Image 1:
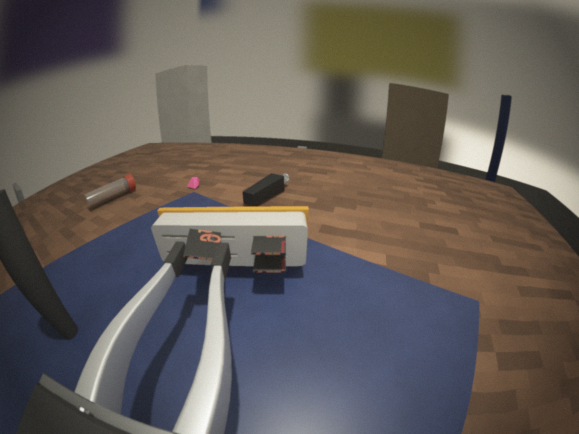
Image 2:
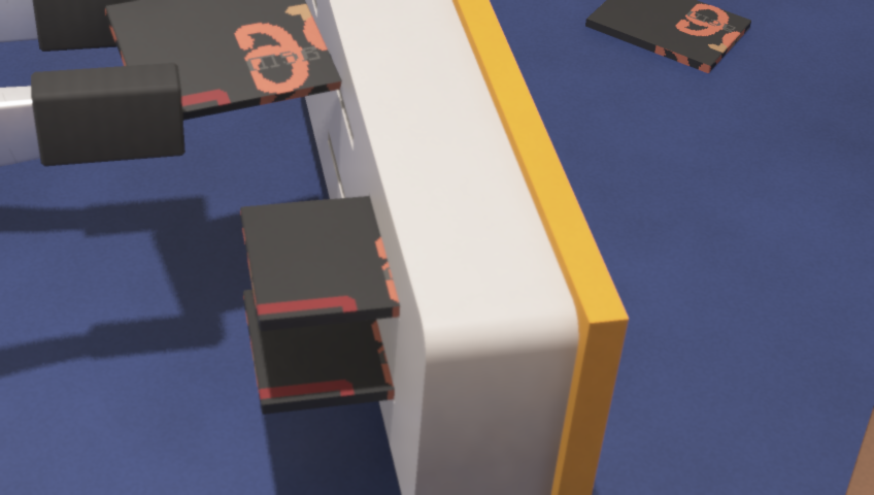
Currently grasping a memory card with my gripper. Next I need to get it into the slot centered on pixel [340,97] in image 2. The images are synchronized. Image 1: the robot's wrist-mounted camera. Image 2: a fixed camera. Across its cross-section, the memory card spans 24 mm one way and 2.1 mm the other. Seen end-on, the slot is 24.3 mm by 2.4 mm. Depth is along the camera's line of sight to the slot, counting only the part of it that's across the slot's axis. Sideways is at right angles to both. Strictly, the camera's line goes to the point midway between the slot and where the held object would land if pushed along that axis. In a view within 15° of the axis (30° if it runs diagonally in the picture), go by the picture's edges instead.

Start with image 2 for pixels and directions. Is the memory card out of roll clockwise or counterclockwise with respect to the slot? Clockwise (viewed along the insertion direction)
clockwise
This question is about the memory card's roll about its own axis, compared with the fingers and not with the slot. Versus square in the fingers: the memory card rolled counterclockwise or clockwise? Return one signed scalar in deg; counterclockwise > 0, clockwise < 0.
-15
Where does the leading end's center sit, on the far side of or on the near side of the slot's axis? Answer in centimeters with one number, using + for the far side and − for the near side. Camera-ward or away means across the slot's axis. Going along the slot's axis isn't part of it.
0.4
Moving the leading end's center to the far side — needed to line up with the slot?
no
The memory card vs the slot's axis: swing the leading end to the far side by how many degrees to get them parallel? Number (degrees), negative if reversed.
-10
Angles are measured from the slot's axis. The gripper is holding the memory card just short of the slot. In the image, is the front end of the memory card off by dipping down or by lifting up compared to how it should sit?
up
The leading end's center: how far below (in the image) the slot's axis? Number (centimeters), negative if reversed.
-1.1
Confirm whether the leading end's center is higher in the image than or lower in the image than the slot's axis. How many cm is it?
1.1 cm higher
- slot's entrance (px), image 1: (219, 237)
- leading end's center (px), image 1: (205, 231)
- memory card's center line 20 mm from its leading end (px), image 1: (203, 247)
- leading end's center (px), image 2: (316, 30)
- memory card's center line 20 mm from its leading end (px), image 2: (199, 52)
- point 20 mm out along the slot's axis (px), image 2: (217, 106)
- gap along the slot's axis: 0.3 cm
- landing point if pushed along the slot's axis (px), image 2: (332, 29)
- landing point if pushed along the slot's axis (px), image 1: (206, 229)
